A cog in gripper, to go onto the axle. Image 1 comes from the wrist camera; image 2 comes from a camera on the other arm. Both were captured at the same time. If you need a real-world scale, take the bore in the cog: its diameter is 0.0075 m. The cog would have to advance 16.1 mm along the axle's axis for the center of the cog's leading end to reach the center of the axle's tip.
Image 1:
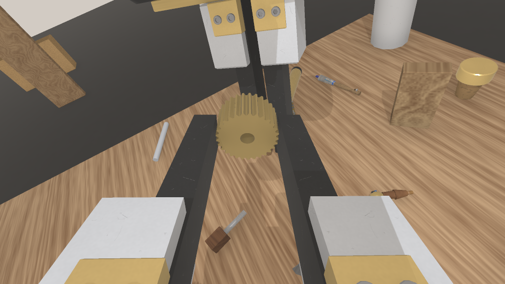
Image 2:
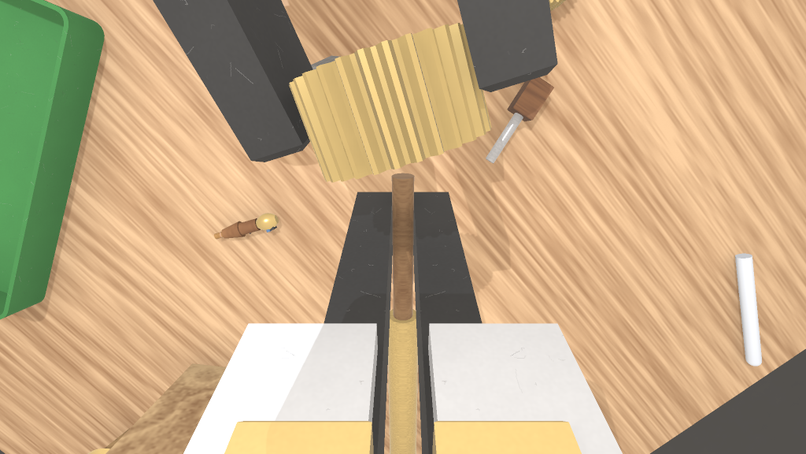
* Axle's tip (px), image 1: (267, 152)
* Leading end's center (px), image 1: (247, 117)
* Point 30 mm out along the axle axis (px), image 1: (255, 184)
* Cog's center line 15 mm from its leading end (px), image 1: (247, 135)
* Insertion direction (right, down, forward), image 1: [0.29, -0.65, 0.70]
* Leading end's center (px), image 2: (406, 152)
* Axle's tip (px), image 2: (403, 176)
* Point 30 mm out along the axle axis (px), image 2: (403, 70)
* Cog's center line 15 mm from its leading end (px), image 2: (381, 71)
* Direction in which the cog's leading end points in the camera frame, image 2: [0.30, 0.91, 0.30]
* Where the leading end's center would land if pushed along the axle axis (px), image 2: (406, 229)
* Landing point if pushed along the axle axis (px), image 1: (255, 102)
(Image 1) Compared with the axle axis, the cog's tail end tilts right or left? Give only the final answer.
Right
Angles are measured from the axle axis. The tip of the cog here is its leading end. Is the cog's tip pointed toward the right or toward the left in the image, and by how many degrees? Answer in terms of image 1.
Toward the left, 17°
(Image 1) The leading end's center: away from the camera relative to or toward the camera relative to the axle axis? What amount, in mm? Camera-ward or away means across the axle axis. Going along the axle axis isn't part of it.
Toward, 37 mm
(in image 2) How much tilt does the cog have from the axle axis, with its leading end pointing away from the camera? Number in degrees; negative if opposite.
-5
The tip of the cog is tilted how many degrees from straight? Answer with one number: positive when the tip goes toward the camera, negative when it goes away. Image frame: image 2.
+5°
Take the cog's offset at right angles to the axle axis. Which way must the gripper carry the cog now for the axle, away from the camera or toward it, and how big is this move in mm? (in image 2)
Away from the camera, 42 mm.
